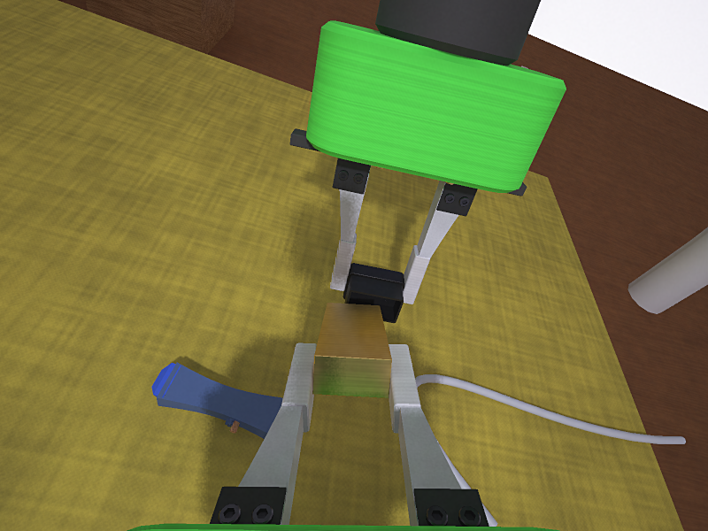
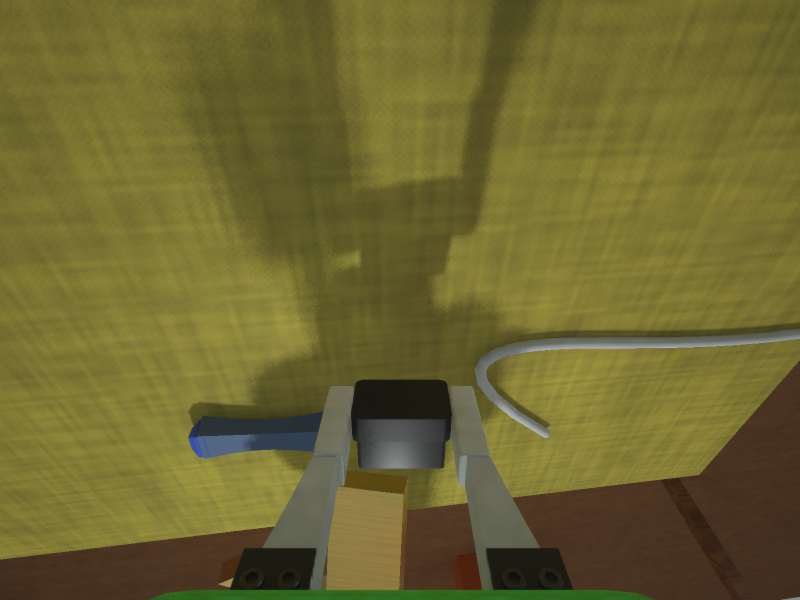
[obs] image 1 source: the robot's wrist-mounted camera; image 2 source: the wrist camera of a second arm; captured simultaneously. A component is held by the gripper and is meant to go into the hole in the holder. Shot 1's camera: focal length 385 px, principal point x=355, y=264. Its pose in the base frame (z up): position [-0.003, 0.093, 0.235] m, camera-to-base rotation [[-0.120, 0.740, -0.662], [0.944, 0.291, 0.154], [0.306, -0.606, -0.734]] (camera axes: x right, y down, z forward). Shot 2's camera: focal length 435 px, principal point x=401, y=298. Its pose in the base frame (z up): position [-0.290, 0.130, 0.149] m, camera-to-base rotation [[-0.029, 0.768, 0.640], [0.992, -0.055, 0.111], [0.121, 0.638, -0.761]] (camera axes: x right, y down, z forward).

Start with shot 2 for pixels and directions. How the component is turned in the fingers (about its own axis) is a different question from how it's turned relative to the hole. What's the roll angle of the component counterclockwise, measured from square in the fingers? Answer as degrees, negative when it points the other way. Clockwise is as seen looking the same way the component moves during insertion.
-3

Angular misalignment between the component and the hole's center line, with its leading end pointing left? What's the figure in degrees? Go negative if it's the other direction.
-4

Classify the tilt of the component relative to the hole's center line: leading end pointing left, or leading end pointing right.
Right

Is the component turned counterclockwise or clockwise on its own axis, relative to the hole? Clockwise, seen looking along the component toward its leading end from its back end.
Counterclockwise

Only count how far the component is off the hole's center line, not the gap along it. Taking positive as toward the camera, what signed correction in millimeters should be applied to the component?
-2.0 mm

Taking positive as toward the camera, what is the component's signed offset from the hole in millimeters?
+2.0 mm

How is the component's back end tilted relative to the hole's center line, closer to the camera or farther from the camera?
Closer
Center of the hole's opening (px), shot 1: x=373, y=307
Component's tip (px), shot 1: x=352, y=317
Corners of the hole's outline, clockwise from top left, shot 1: x=351, y=291, x=401, y=301, x=394, y=321, x=345, y=312
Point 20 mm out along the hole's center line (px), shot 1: x=373, y=331
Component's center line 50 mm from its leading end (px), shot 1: x=352, y=354
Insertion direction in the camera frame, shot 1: [0.05, -0.58, 0.81]
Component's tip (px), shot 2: x=370, y=480
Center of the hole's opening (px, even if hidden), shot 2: x=401, y=449
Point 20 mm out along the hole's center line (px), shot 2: x=401, y=485
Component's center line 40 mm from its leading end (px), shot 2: x=366, y=579
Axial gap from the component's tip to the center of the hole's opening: 14.6 mm
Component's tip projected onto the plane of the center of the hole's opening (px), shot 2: x=369, y=454
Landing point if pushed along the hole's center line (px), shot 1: x=353, y=300

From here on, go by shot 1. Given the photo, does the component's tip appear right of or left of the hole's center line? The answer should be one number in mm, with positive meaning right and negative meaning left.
-11.5

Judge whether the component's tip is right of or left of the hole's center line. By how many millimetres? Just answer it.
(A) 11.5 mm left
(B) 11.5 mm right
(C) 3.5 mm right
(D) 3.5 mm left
A
